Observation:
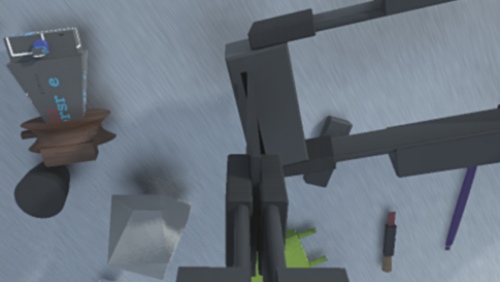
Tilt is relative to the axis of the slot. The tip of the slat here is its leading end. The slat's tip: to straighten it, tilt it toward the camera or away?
Away, by 2°.
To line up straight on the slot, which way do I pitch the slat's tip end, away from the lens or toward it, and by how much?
Away from the lens, 2°
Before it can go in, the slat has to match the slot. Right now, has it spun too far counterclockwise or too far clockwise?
clockwise
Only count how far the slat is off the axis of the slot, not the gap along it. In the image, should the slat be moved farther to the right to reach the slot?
Yes
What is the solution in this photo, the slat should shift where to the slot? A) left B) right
B
